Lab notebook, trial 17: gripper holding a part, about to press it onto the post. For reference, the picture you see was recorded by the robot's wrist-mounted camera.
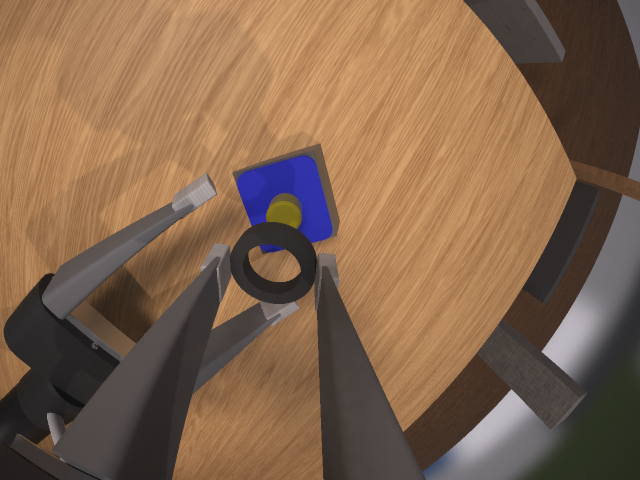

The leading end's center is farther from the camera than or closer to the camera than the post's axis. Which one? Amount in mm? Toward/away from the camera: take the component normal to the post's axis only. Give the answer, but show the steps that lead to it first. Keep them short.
Leading end at (275, 259), post at (283, 219)
Gap along the axis ≈ 35.3 mm
Pushed straight on, it lands at (280, 232)
Its miss has a component of 13.3 px farther from the camera
Scale that way ≈ 1.4 px/mm
Offset = 13.3 / 1.4 = 9.5 mm
Answer: 9.5 mm farther
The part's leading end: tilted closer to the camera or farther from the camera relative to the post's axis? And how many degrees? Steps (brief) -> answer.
Leading end at (275, 259)
10 mm back along its center line: (271, 269)
If it were straight, that would be at (273, 269)
The difference has a component of 0.8 px farther from the camera
At about 1.6 px/mm, that's 0.8 / 1.6 = 0.5 mm
Its back end leans asin(0.5 / 10) = 3° that way, so its leading end points closer to the camera
Answer: 3° closer
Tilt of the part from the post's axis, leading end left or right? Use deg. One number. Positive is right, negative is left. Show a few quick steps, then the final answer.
Leading end at (275, 259)
10 mm back along its center line: (271, 269)
If it were straight, that would be at (273, 269)
The difference has a component of 1.9 px left
At about 1.92 px/mm, that's 1.9 / 1.92 = 1.0 mm
Its back end leans asin(1.0 / 10) = 6° that way, so its leading end points right
Answer: +6
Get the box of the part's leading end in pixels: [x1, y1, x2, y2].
[235, 221, 316, 292]
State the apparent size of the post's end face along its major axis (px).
30
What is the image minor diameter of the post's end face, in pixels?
27
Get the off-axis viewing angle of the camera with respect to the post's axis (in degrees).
23
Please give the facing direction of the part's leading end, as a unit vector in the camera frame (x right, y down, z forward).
[0.07, -0.47, 0.88]
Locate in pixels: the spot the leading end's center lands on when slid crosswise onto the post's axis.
(278, 244)
